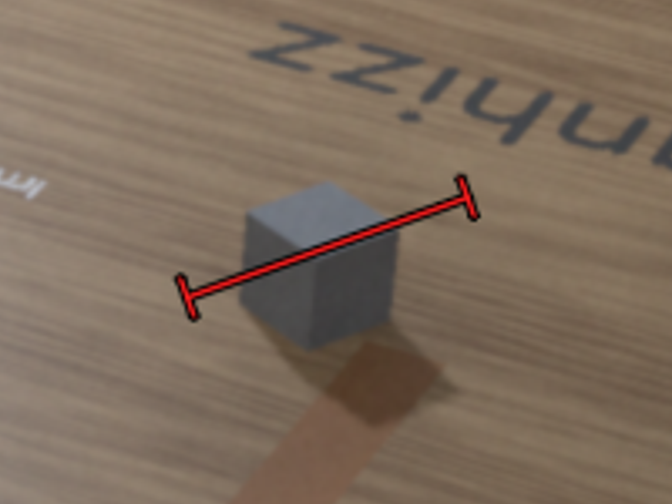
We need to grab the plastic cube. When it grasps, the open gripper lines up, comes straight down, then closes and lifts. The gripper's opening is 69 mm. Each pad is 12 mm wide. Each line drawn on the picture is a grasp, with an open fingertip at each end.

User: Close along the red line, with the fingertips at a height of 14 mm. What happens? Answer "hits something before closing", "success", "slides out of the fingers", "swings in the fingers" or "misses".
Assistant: success
